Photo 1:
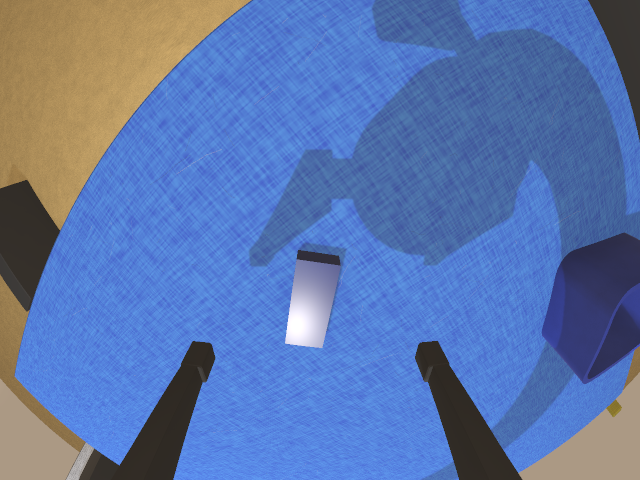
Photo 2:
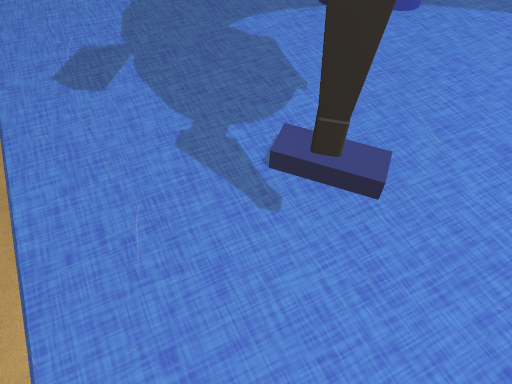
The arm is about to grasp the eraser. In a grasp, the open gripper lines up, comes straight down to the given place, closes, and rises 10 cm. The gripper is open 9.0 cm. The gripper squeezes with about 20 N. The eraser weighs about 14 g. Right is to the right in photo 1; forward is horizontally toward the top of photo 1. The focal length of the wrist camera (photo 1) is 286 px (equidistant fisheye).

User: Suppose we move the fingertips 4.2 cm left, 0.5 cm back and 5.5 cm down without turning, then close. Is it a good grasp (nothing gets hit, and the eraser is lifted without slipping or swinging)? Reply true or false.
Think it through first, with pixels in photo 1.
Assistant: Open fingertips: (180, 294) and (320, 298)
Their height above the table: 0.2 cm
Way in: a finger hits the eraser at (322, 315).
Answer: false

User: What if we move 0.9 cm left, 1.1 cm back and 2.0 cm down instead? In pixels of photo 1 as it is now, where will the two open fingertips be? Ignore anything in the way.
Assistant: (213, 339) and (385, 341)

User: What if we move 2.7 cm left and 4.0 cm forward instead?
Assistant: (138, 268) and (364, 273)

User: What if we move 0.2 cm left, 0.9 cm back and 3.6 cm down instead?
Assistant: (232, 320) and (392, 320)

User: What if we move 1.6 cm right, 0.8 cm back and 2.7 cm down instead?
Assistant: (259, 330) and (426, 326)
